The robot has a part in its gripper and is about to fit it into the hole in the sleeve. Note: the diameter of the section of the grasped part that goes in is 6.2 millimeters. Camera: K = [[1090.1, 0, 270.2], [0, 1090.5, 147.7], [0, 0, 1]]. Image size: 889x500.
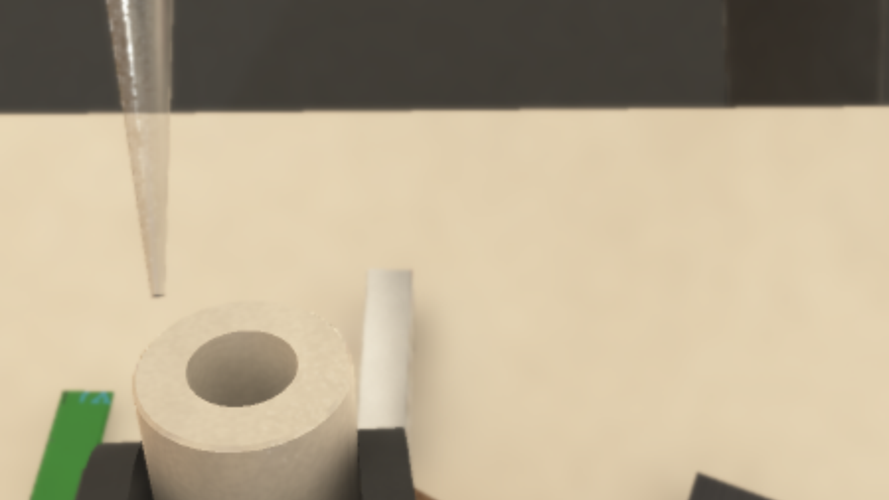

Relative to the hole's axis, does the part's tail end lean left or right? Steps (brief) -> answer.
Tip at (157, 295)
20 mm back along its center line: (143, 65)
If it were straight, that would be at (122, 90)
The difference has a component of 22.5 px right
At about 12.32 px/mm, that's 22.5 / 12.32 = 1.8 mm
Its tail end leans asin(1.8 / 20) = 5° that way, so its tip points left
Answer: Right

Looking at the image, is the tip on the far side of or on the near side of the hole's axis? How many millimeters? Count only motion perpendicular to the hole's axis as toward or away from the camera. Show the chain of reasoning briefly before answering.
Tip at (157, 295), hole at (241, 367)
Gap along the axis ≈ 11.3 mm
Pushed straight in, it lands at (175, 393)
Its miss has a component of 15.1 px to the near side
Scale that way ≈ 7.23 px/mm
Offset = 15.1 / 7.23 = 2.1 mm
Answer: Near side, 2.1 mm

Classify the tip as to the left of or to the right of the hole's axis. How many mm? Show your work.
Tip at (157, 295), hole at (241, 367)
Gap along the axis ≈ 11.3 mm
Pushed straight in, it lands at (175, 393)
Its miss has a component of 70.1 px left
Scale that way ≈ 10.79 px/mm
Offset = 70.1 / 10.79 = 6.5 mm
Answer: Left, 6.5 mm

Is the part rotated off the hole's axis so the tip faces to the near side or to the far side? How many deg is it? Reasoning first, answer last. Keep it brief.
If it were straight, the part would be seen about 53° from end-on
It's seen about 79° from end-on
Its tail end leans 79 - 53 = 26° to the far side, so its tip points to the near side
Answer: Near side, 26°
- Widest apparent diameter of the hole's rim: 113 px
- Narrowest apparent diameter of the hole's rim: 75 px
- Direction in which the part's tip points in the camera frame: [0.05, 1.00, 0.07]
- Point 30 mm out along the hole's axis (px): (204, 82)
